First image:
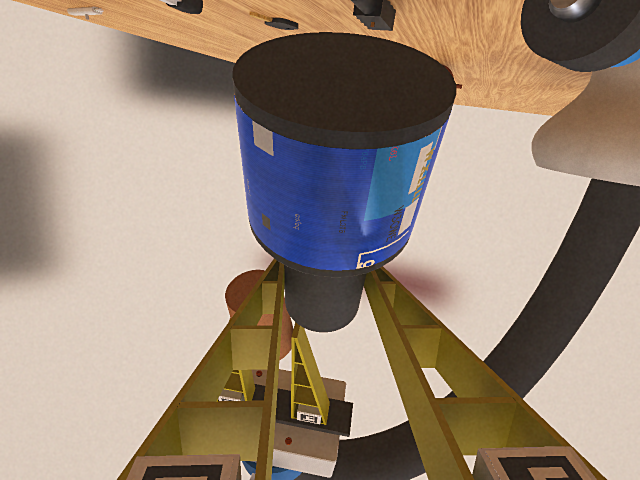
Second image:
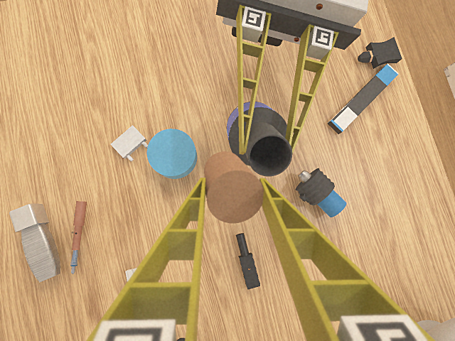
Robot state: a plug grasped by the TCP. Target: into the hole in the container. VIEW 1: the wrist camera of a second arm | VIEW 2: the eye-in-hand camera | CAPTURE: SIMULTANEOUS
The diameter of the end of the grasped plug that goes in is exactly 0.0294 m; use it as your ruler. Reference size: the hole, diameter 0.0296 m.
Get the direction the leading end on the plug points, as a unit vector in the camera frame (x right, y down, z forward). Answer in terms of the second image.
[-0.16, -0.34, 0.93]
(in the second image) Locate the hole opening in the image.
(270, 156)
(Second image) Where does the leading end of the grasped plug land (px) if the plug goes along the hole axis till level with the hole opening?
(223, 164)
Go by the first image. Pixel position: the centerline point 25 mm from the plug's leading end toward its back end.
(261, 320)
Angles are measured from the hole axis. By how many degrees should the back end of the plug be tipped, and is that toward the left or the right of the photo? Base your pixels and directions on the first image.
6°, toward the left.
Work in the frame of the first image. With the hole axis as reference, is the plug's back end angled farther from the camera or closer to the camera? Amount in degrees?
closer, 2°
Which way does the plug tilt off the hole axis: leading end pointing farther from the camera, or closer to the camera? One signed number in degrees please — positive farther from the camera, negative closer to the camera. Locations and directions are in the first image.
2
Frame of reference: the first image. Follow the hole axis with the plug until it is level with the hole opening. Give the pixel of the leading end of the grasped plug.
(251, 275)
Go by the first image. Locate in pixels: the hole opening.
(322, 299)
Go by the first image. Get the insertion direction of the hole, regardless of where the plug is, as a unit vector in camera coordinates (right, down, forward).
[0.05, -0.68, -0.73]
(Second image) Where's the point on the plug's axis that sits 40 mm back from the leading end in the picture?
(234, 195)
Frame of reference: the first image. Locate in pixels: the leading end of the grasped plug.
(253, 291)
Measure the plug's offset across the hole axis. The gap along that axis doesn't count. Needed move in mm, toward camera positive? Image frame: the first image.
15 mm
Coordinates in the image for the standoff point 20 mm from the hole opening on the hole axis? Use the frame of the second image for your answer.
(276, 165)
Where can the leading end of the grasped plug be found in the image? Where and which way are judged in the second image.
(223, 170)
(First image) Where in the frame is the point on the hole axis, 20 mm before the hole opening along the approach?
(319, 323)
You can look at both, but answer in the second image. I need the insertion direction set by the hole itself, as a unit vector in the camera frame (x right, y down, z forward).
[-0.05, -0.35, 0.93]
